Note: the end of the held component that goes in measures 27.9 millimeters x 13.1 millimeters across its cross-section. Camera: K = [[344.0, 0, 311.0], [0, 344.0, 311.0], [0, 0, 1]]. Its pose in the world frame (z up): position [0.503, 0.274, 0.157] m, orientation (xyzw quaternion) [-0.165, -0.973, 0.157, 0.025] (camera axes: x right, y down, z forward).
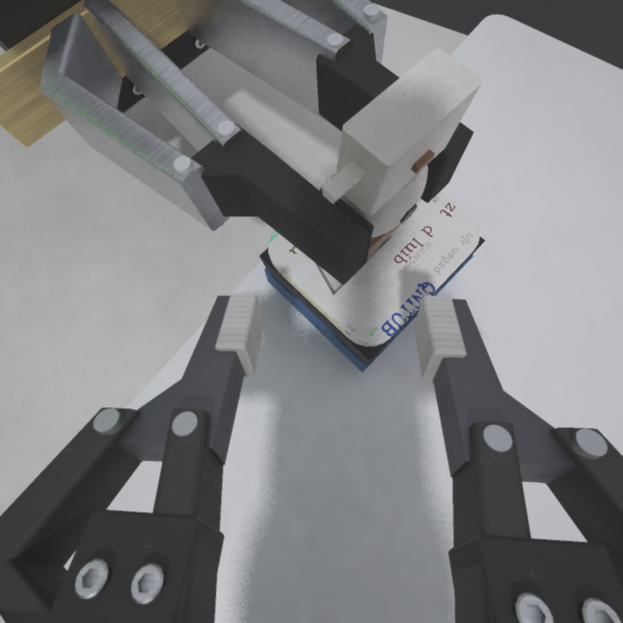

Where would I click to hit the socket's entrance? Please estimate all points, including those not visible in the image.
(347, 251)

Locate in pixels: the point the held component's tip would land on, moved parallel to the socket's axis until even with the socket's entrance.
(362, 245)

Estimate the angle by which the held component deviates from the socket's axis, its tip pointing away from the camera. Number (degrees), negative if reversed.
-1

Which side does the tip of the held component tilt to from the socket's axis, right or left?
left

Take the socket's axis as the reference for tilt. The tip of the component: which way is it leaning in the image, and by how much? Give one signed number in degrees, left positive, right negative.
6°

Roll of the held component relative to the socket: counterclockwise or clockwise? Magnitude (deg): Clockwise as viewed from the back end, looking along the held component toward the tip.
0°

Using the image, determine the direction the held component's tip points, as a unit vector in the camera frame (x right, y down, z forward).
[-0.03, 0.25, 0.97]

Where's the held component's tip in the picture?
(364, 235)

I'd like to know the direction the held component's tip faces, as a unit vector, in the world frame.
[0.00, -0.07, -1.00]

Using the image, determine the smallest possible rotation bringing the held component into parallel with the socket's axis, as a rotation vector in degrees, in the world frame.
[2, 6, 0]

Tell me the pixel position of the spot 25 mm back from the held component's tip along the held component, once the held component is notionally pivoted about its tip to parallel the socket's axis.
(370, 194)

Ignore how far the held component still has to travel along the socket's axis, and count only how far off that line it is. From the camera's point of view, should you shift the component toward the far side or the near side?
The near side

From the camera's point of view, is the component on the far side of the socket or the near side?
The far side

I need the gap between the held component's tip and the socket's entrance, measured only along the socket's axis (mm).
8.8

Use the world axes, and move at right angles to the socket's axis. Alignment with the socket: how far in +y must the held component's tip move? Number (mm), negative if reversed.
0.0

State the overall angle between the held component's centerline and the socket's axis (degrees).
6

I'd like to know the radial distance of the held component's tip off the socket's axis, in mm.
6.1
